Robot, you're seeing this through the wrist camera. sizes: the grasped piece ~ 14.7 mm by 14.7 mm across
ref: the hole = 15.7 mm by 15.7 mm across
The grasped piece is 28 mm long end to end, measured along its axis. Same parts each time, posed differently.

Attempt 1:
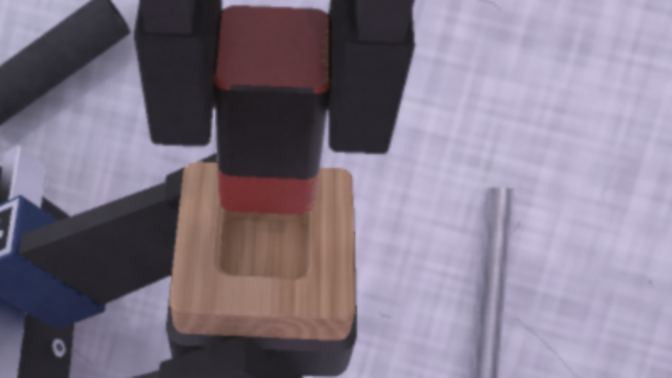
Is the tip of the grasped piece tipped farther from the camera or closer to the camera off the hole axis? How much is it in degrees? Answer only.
0 degrees
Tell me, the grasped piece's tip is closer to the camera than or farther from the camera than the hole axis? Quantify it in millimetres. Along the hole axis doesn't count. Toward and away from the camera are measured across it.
0.0 mm
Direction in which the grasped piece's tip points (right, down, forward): [-0.01, 0.50, 0.87]

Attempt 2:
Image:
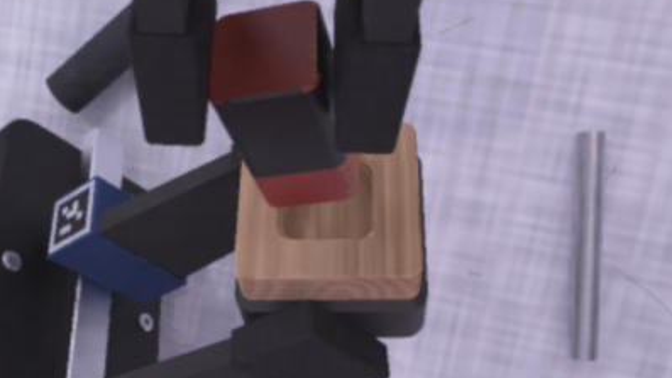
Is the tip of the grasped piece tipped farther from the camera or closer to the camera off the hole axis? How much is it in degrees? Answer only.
Farther, 2 degrees
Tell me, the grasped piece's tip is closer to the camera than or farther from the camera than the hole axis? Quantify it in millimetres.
Closer, 2.8 mm
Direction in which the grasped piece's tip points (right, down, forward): [0.28, 0.41, 0.87]

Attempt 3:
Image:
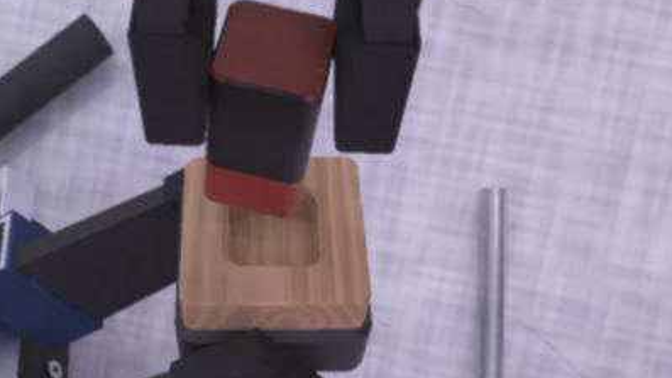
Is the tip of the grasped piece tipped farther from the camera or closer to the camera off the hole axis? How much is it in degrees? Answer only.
Farther, 4 degrees
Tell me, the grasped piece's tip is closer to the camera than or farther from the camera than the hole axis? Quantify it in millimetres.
Closer, 0.1 mm
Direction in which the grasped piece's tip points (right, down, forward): [-0.08, 0.48, 0.88]

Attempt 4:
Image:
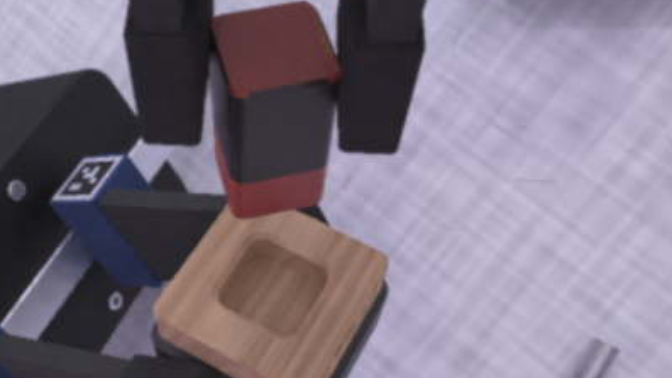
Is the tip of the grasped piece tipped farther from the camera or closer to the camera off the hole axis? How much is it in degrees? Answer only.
0 degrees
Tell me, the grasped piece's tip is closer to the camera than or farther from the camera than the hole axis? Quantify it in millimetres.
Farther, 7.9 mm
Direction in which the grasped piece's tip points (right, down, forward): [-0.01, 0.50, 0.87]

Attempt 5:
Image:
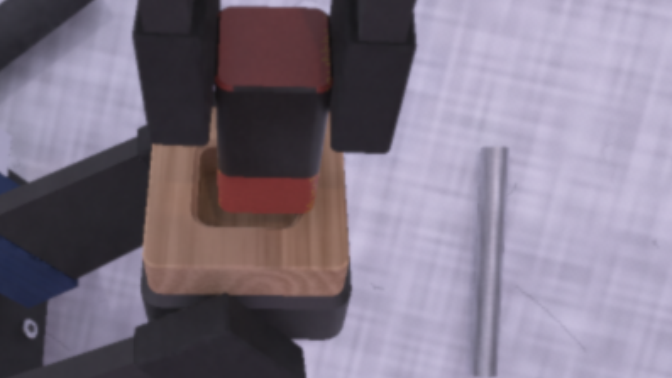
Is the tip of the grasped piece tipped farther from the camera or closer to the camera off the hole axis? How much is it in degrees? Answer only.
0 degrees
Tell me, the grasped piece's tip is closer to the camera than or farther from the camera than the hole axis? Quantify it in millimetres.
Closer, 0.1 mm
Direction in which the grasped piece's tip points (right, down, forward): [-0.02, 0.49, 0.87]

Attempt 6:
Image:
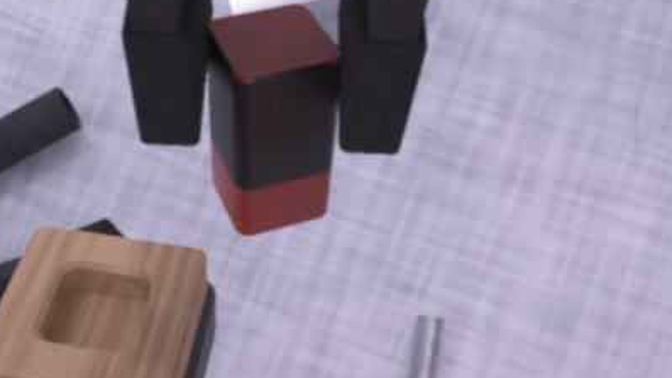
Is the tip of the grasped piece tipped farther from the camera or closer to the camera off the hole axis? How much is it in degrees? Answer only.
Closer, 1 degree
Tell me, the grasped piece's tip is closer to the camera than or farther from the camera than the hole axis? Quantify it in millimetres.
Farther, 4.7 mm
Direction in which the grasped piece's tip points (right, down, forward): [-0.01, 0.65, 0.76]

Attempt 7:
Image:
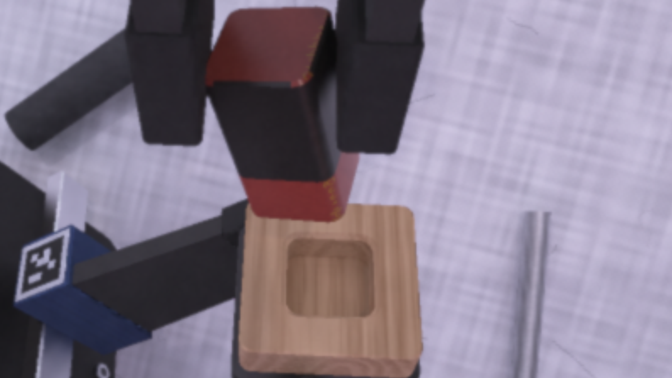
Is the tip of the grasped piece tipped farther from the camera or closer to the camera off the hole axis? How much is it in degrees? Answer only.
Closer, 3 degrees
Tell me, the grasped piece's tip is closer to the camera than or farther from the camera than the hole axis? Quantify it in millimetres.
Farther, 2.0 mm
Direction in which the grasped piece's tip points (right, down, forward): [0.24, 0.56, 0.79]

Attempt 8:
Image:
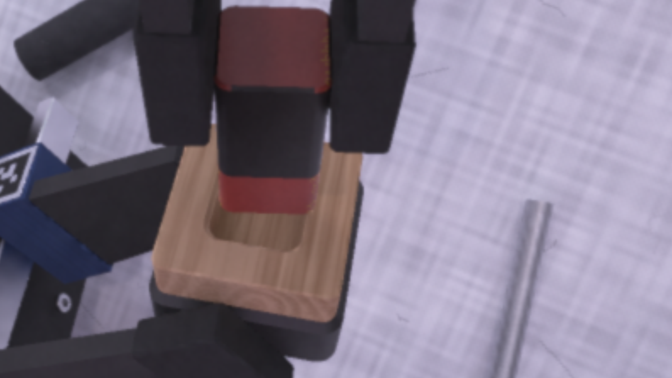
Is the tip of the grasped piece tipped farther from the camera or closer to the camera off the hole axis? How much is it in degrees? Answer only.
0 degrees
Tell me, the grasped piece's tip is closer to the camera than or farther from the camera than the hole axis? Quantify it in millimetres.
Closer, 1.9 mm
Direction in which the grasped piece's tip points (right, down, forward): [-0.01, 0.50, 0.87]
